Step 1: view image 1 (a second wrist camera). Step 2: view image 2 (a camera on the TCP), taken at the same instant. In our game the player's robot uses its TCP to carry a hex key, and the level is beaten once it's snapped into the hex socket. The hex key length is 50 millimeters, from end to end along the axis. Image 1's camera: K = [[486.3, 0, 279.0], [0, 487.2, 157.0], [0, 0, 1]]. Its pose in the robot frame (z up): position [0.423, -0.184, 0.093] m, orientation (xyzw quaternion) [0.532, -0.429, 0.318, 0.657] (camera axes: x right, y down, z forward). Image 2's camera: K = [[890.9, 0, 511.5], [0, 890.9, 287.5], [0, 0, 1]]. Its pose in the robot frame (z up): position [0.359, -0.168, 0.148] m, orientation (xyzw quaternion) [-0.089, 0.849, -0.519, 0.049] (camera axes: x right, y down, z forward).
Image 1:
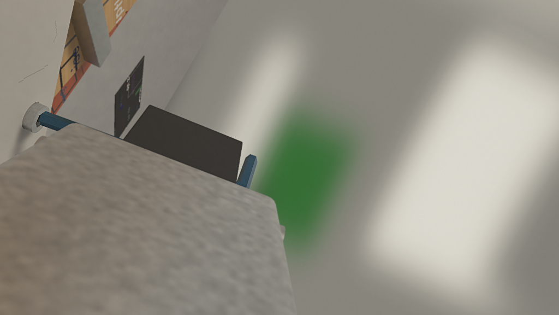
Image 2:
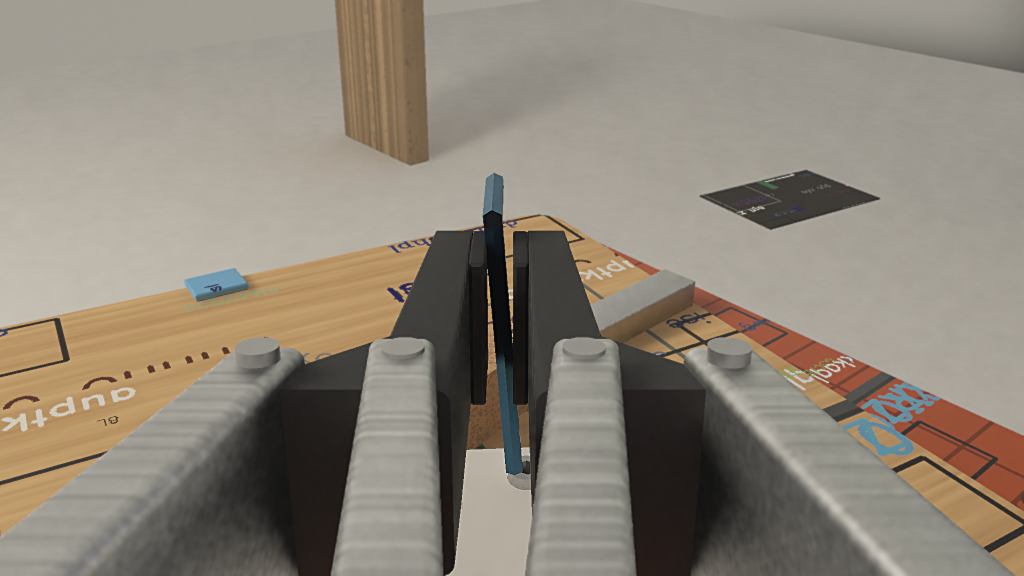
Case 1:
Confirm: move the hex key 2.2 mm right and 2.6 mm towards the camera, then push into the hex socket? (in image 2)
Not yet. That move goes the wrong way. Swing the hex key's tail end 4.6 degrees right and 2.0 degrees towards the camera, pivoting on its tip. Roll it 4.2 degrees counterclockwise, as seen from its tail end. Move the hex key 2.2 mm right and 2.6 mm away from the camera. Then guide it straight in.
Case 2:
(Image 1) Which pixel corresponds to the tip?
(42, 117)
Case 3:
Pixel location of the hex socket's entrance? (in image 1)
(40, 119)
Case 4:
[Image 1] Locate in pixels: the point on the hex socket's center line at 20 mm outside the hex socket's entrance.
(119, 156)
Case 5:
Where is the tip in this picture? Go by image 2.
(514, 470)
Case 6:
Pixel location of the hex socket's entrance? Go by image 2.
(526, 467)
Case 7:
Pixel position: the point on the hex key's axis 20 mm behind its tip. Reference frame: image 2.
(506, 372)
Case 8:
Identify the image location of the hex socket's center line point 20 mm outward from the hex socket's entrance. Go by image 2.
(528, 373)
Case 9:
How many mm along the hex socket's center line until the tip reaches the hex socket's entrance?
1.4 mm
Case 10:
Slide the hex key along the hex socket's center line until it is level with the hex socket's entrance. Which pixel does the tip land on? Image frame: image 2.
(514, 476)
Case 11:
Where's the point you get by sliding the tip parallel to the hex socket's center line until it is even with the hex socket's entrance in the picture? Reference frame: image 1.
(36, 115)
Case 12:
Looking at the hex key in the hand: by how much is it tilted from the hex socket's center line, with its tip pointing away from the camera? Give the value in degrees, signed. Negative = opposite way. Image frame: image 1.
0.7
